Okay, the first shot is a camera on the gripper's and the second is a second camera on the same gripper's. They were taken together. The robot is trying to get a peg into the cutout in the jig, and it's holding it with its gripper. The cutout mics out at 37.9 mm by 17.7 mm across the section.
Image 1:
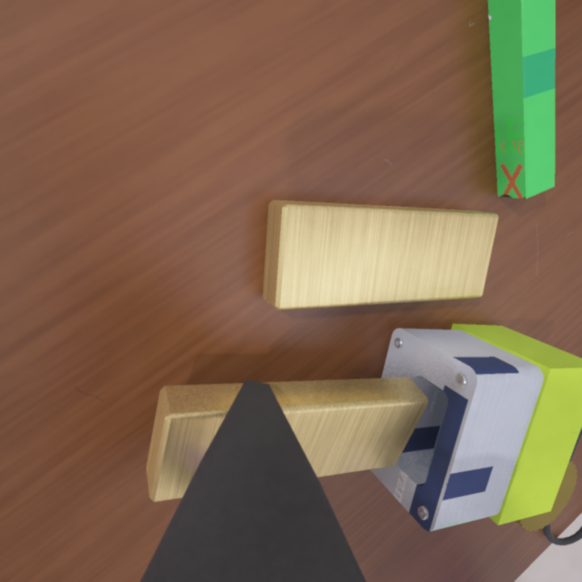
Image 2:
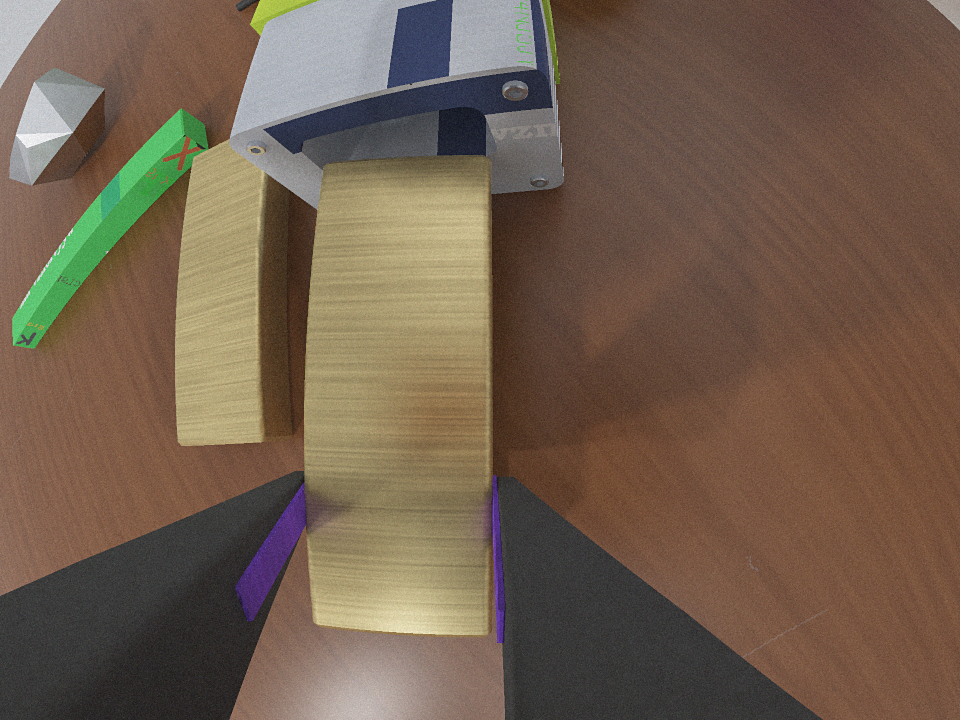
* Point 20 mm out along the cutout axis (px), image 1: (375, 434)
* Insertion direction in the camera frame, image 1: [0.89, 0.06, 0.44]
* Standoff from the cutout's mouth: 2.2 mm
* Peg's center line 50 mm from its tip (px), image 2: (400, 418)
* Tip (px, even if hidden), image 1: (403, 421)
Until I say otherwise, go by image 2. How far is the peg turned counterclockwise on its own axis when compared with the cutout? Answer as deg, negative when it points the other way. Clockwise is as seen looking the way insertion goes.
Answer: -13
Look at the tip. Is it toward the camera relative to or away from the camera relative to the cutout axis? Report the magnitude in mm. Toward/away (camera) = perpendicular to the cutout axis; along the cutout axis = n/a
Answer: Away, 5.8 mm
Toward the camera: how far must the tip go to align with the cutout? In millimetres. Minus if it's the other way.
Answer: 5.8
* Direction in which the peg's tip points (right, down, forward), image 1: [0.89, 0.06, 0.44]
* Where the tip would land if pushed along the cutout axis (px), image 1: (407, 421)
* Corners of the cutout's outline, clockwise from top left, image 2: (292, 144), (480, 103), (500, 155), (335, 181)
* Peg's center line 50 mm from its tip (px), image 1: (283, 433)
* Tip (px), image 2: (408, 170)
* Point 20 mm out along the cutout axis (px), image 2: (389, 238)
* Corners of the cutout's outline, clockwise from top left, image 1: (415, 371), (450, 395), (423, 491), (392, 460)
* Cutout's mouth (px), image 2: (396, 146)
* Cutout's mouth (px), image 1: (419, 430)
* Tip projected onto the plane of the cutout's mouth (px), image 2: (409, 161)
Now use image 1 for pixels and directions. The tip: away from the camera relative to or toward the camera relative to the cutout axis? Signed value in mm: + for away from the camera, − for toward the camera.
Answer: 5.4
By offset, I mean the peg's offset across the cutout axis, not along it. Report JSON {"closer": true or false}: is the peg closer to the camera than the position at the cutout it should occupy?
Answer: {"closer": false}
